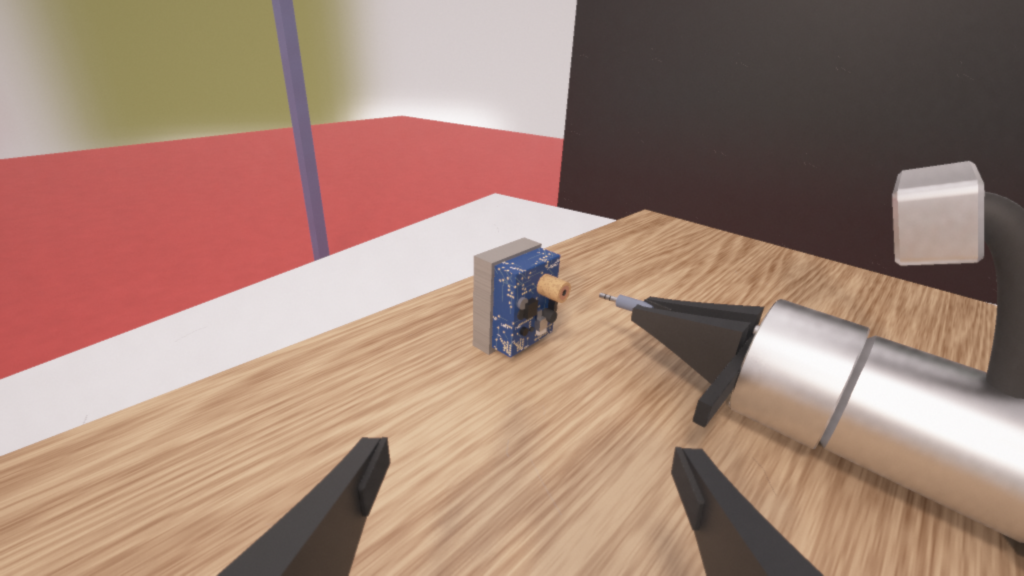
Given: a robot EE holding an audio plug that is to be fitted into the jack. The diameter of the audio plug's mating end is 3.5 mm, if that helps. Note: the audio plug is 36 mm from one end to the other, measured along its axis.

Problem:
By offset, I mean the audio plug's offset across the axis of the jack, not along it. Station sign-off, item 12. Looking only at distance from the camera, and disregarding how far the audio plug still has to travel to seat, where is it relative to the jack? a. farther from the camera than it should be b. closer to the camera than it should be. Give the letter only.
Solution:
a
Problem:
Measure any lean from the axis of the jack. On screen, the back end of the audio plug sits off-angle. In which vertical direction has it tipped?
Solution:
Up
